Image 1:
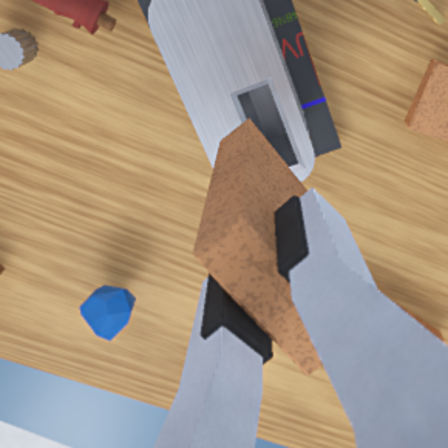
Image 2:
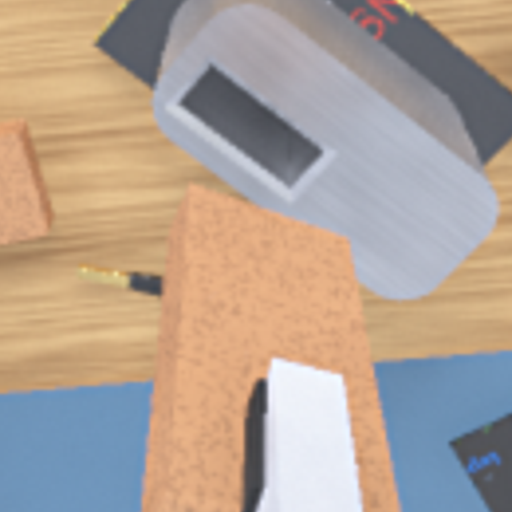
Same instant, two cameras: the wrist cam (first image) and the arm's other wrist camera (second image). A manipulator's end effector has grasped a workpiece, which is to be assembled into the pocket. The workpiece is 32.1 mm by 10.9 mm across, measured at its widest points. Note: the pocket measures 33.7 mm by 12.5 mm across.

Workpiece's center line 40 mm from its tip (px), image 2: [265, 368]
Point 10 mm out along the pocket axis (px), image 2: [251, 149]
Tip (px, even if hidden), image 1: [268, 169]
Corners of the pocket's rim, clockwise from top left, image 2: [211, 66], [325, 155], [290, 193], [176, 106]
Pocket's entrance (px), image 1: [268, 132]
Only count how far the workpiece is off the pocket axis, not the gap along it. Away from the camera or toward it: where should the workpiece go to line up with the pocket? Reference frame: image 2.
Toward it
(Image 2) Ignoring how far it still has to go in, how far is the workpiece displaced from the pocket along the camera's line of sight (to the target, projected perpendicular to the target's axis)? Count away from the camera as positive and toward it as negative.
+1.6 mm
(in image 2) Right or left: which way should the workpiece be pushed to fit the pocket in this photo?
It should be pushed to the left.
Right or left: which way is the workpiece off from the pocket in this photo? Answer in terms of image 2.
It's off to the right.
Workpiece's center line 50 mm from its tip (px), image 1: [272, 238]
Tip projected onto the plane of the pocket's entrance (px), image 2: [259, 137]
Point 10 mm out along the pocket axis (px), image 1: [269, 140]
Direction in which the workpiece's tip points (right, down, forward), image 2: [-0.04, -0.37, 0.93]
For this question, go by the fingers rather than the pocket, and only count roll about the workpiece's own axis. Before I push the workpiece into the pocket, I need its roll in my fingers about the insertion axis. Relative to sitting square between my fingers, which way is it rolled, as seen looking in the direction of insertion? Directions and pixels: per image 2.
Clockwise
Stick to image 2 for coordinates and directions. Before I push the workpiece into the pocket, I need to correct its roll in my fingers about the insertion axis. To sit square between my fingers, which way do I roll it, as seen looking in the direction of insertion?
Counterclockwise
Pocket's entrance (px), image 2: [251, 131]
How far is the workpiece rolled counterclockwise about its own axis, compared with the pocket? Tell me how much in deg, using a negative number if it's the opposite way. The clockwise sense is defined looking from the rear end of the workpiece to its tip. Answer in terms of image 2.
17.3
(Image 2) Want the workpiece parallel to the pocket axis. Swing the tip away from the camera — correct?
Yes
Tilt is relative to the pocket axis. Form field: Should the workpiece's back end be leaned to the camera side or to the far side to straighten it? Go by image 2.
The back end should be leaned 3.3° to the camera side.
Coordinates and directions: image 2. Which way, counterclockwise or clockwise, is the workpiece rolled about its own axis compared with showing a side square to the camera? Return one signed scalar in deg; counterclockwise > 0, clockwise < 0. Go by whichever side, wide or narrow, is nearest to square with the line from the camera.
-24.7
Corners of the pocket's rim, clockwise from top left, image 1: [236, 96], [268, 84], [299, 165], [269, 176]
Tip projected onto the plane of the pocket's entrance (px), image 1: [266, 126]
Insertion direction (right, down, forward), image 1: [-0.03, -0.41, 0.91]
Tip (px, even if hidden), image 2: [259, 231]
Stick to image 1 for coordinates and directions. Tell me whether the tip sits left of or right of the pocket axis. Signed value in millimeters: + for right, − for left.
-0.6
